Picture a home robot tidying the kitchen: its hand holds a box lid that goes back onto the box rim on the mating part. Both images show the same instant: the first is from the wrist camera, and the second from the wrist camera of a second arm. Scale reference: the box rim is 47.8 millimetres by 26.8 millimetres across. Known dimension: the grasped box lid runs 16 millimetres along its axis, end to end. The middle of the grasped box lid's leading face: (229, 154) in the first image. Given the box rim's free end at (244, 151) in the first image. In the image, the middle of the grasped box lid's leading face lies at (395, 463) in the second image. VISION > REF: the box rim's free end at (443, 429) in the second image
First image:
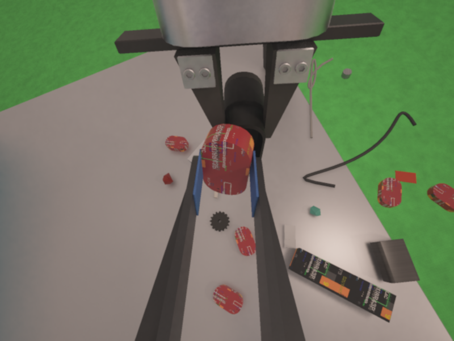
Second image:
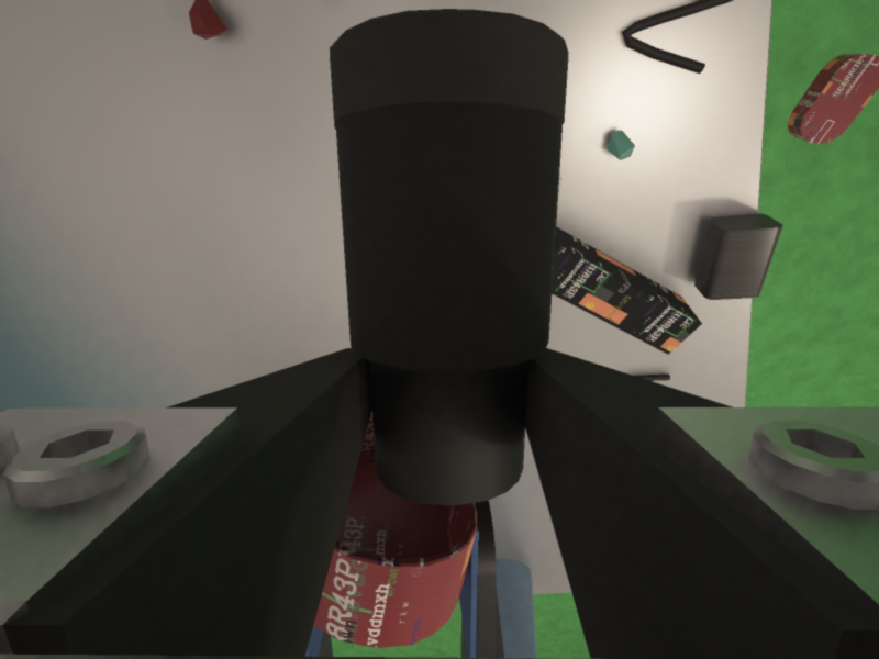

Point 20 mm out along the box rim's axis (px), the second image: (443, 509)
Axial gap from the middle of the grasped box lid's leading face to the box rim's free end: 5.8 mm
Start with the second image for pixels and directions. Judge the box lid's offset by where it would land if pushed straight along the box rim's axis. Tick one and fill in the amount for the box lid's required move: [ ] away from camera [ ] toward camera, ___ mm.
Away from camera, 2.9 mm
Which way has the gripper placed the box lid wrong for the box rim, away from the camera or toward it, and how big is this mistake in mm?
Toward the camera, 2.9 mm.
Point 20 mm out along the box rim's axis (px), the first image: (245, 173)
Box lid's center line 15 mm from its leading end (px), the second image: (383, 523)
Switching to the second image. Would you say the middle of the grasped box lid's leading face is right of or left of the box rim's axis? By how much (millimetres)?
Left, 10.2 mm
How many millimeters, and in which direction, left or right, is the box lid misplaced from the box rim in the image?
10.2 mm, left
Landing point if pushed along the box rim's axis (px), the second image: (394, 437)
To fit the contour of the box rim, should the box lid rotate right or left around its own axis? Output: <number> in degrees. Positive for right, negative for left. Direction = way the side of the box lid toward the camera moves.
0
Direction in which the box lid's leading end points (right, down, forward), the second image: [0.19, -0.95, -0.25]
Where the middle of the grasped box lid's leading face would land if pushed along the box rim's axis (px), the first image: (230, 148)
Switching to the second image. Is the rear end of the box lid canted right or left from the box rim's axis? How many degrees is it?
Left, 11 deg
